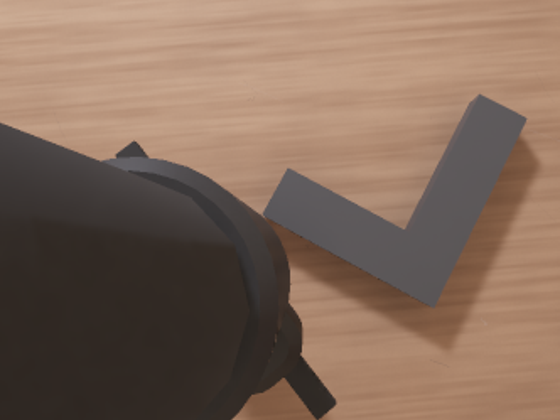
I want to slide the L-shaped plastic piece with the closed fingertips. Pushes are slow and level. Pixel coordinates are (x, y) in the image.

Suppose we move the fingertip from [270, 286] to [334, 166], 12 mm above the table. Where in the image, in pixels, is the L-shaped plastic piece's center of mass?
[406, 209]

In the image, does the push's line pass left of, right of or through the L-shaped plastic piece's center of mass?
Left of it

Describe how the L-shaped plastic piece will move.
It slides, and turns clockwise by about 30° (seen from above).
